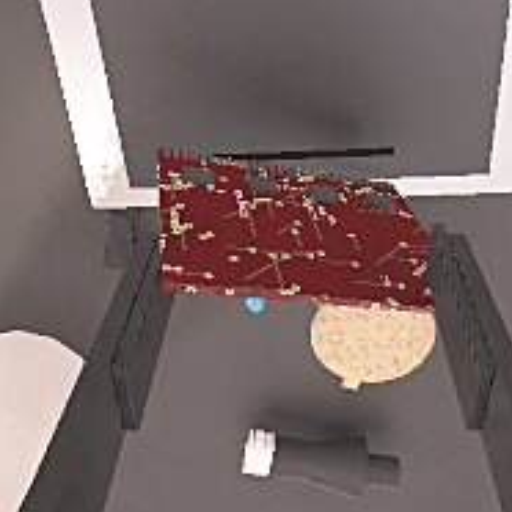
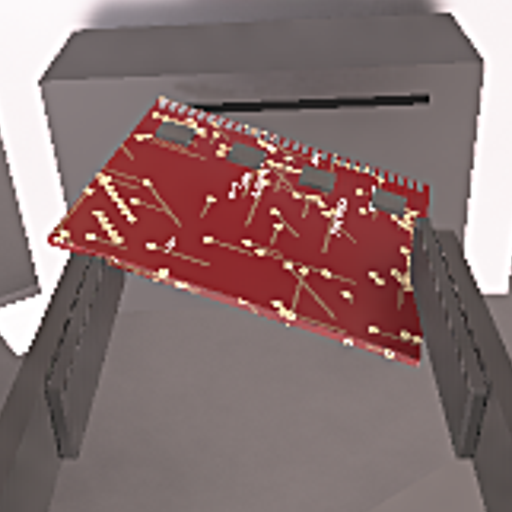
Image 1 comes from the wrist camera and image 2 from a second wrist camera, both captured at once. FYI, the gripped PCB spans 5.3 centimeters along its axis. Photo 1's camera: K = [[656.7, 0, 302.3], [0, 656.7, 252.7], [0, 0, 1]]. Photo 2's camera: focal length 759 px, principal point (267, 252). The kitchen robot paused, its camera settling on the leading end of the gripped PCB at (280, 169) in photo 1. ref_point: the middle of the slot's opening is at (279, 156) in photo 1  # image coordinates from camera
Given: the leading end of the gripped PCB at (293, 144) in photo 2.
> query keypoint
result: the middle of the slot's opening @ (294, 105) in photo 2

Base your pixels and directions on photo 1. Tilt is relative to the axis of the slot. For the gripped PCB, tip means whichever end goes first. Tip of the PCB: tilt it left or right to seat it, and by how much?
Right by 11.3°
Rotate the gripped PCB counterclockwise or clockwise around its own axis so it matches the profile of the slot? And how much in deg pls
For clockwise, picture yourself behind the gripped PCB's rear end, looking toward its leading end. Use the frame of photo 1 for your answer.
counterclockwise, 16.9°
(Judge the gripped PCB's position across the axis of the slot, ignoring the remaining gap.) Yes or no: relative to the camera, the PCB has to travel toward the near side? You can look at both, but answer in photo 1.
No
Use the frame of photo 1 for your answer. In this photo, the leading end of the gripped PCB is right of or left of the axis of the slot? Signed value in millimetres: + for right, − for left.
0.3
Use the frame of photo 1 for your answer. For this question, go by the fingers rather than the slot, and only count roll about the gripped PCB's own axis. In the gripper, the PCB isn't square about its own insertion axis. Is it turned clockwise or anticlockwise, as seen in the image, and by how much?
clockwise, 14.3°
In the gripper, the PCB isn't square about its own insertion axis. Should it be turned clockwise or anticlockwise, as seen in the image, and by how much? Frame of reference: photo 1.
anticlockwise, 14.3°
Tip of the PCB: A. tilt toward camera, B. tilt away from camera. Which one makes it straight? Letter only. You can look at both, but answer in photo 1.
A
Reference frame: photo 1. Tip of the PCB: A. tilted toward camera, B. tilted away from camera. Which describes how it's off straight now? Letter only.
B
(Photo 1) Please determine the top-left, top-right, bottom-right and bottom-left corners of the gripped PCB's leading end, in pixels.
(161, 148), (388, 181), (386, 187), (160, 154)
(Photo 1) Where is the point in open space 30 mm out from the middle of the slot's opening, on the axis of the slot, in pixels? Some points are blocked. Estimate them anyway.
(275, 214)
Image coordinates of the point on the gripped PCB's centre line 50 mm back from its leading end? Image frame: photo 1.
(328, 291)
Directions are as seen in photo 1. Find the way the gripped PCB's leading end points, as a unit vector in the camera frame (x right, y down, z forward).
[-0.20, -0.53, 0.82]
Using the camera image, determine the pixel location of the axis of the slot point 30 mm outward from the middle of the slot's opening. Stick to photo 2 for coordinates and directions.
(299, 169)
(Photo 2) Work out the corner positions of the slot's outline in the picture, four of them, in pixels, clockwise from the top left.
(161, 105), (428, 94), (427, 104), (162, 115)
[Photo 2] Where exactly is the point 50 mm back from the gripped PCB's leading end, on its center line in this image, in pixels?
(237, 289)
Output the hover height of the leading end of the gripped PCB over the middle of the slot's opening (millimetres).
13.3 mm
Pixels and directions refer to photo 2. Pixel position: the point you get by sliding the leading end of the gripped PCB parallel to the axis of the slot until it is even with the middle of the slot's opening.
(291, 117)
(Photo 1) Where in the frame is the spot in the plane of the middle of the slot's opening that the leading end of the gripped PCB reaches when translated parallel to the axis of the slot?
(281, 145)
